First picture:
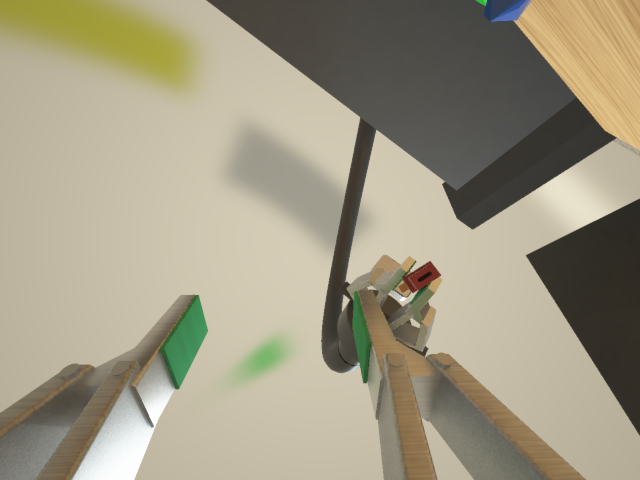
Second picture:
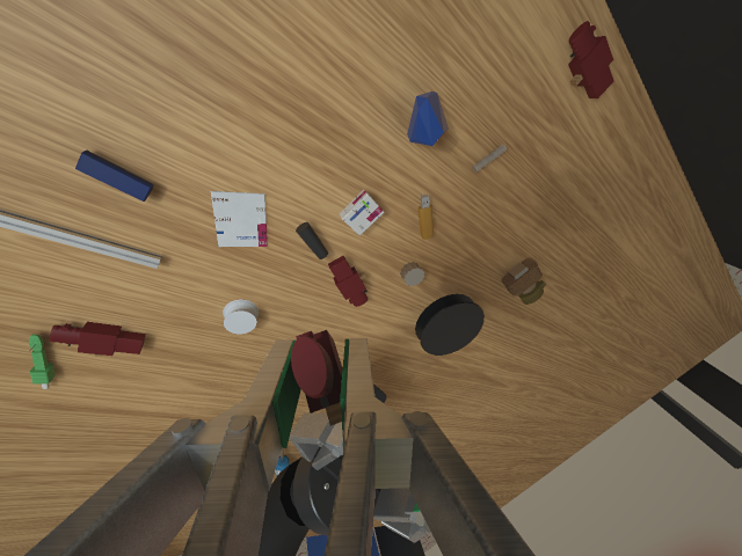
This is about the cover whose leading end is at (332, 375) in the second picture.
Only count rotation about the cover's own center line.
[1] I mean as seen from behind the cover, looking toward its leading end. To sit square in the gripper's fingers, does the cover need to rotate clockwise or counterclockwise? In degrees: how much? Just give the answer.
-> Clockwise, 18 degrees
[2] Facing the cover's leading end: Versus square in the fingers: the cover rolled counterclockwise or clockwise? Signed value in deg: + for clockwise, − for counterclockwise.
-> +18
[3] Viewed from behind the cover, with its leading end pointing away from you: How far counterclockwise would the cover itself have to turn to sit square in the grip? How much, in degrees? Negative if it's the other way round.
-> -18
